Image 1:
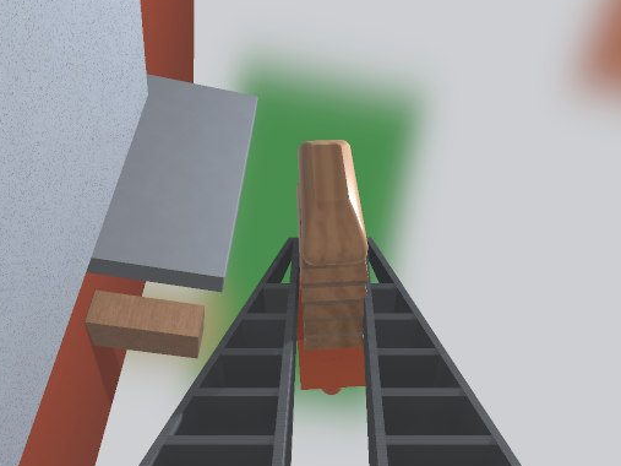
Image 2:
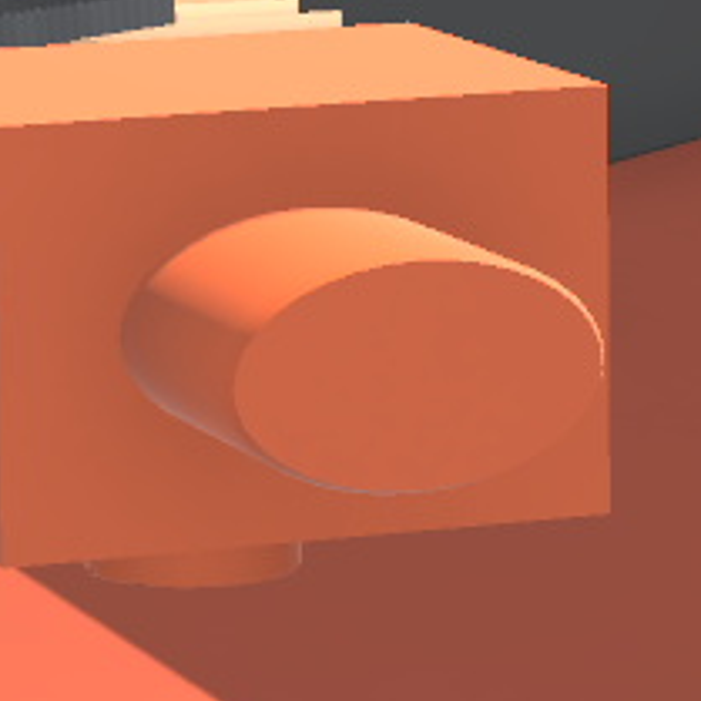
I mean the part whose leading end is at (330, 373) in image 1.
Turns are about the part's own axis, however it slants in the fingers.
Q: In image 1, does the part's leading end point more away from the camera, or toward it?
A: away

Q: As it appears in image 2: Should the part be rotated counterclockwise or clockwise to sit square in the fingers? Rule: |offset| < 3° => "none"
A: counterclockwise

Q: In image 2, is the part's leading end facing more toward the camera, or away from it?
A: toward

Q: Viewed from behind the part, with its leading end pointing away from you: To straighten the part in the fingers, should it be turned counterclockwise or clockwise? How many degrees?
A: 4° clockwise

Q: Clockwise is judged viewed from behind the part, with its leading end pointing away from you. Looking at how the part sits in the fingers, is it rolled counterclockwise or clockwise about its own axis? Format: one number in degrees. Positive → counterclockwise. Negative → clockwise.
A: 4
